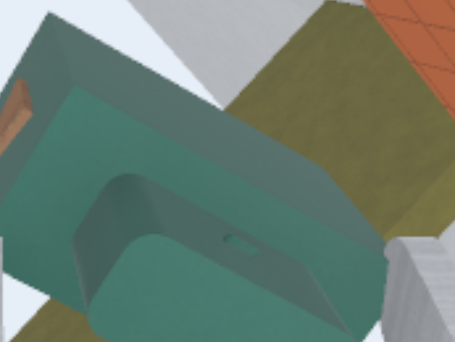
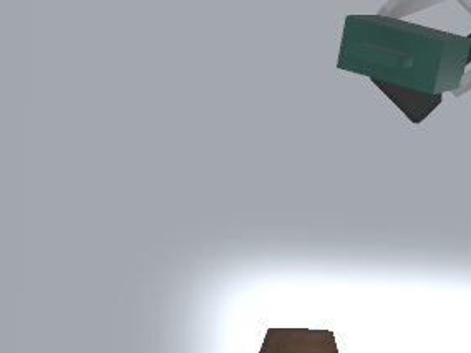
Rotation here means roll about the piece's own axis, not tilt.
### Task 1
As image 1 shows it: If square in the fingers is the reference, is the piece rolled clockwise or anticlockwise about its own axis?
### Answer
Clockwise

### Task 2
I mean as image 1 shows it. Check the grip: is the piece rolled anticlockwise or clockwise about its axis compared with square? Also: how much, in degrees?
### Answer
29.8 degrees clockwise

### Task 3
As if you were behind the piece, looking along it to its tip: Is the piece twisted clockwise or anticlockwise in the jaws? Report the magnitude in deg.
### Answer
29.8 degrees clockwise

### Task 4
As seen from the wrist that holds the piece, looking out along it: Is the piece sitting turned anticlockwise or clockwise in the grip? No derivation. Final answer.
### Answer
Clockwise
